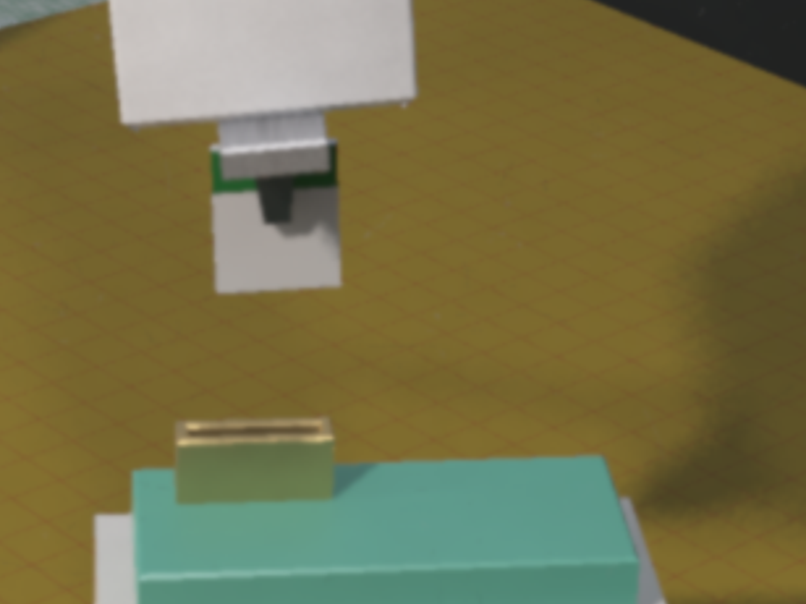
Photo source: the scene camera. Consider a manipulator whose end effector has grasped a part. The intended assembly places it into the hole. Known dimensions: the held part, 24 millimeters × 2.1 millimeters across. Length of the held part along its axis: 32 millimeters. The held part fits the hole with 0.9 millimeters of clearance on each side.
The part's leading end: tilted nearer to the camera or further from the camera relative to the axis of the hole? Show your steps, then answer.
If it were straight, the part would be seen about 64° from end-on
It's seen about 58° from end-on
Its tail end leans 64 - 58 = 6° nearer to the camera, so its leading end points further from the camera
=> further
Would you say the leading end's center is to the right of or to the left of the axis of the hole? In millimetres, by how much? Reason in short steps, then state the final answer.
Leading end at (278,287), hole at (254,429)
Gap along the axis ≈ 30.7 mm
Pushed straight in, it lands at (275,428)
Its miss has a component of 20.2 px to the right
Scale that way ≈ 5.1 px/mm
Offset = 20.2 / 5.1 = 4.0 mm
=> 4.0 mm right
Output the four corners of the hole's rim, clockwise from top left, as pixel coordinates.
(188,426), (319,422), (320,432), (189,435)
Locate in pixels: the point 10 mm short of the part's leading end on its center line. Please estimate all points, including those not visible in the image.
(277,243)
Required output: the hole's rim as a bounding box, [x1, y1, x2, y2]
[188, 422, 320, 435]
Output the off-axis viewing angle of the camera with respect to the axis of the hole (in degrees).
62
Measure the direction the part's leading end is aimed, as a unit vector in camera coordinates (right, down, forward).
[-0.01, 0.90, 0.43]
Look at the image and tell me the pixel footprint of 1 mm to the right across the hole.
5.1
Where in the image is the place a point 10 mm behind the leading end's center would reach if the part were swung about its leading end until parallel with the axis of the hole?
(280,240)
